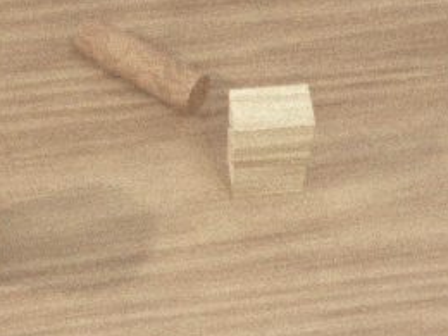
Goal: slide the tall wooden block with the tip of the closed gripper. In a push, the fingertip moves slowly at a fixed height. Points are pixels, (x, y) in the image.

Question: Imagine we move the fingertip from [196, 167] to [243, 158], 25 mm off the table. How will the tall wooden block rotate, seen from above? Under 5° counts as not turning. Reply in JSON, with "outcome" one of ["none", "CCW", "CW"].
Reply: {"outcome": "none"}
